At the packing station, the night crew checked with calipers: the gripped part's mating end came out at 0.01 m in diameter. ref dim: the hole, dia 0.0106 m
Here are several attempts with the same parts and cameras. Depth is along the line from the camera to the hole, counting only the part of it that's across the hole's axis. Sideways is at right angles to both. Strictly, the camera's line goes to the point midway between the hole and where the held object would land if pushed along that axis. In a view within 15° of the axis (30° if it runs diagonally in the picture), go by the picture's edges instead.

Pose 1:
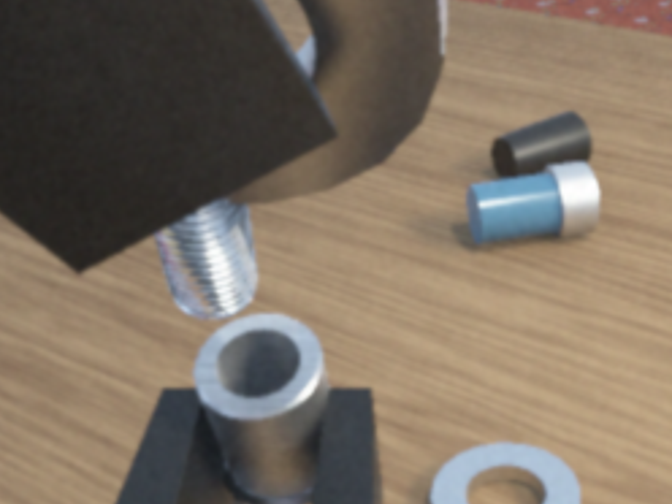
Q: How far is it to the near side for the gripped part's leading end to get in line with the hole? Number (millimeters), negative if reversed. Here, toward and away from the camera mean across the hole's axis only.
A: 3.5
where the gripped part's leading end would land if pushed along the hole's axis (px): (234, 346)

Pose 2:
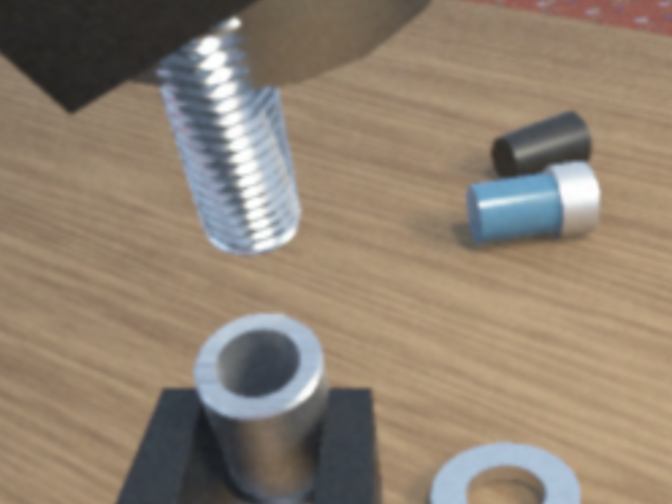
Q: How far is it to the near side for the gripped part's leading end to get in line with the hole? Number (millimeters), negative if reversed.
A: -2.0
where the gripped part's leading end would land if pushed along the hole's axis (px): (290, 366)

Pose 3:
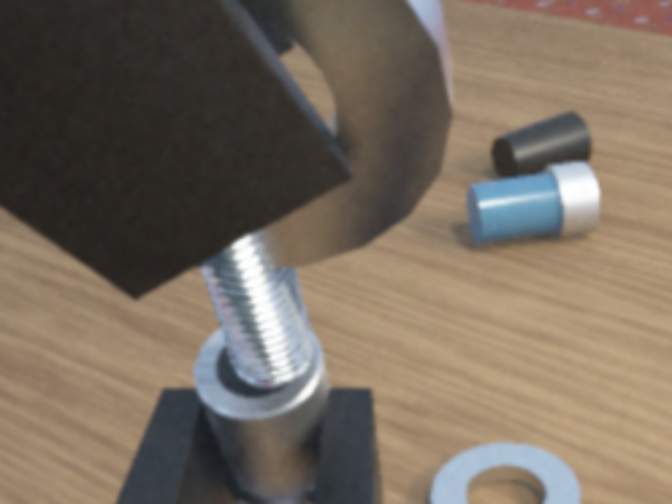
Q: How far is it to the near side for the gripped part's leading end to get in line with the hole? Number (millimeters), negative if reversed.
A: 0.0
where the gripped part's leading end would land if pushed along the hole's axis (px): (274, 357)

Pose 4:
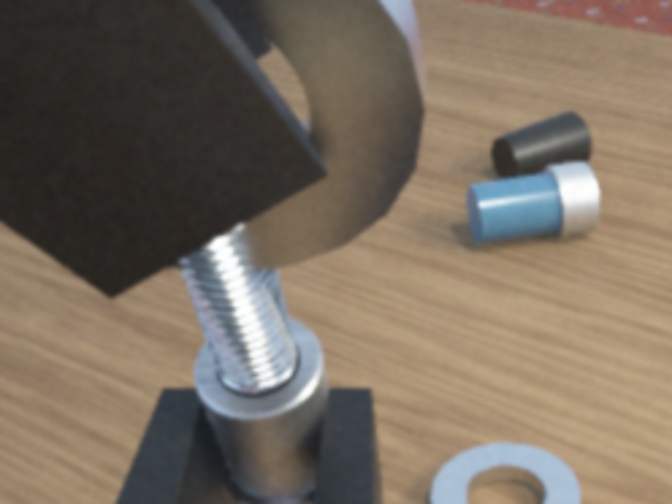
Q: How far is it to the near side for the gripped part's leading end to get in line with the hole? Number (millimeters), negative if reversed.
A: 0.0
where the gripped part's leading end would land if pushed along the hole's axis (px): (258, 362)

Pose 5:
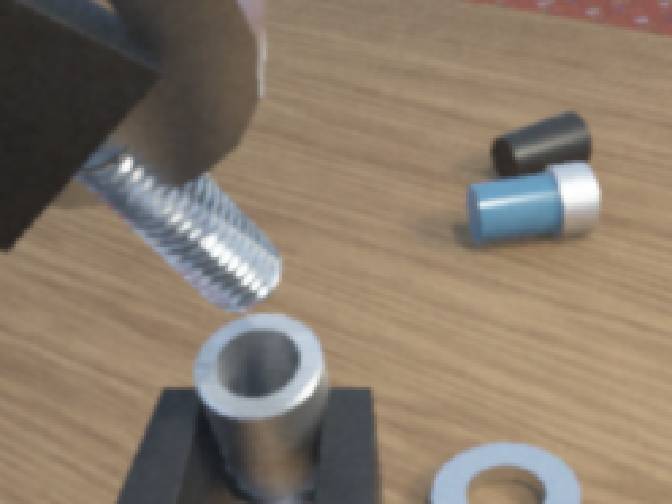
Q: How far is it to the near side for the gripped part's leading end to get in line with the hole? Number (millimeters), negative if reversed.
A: 5.1
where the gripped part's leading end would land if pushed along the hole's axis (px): (260, 328)
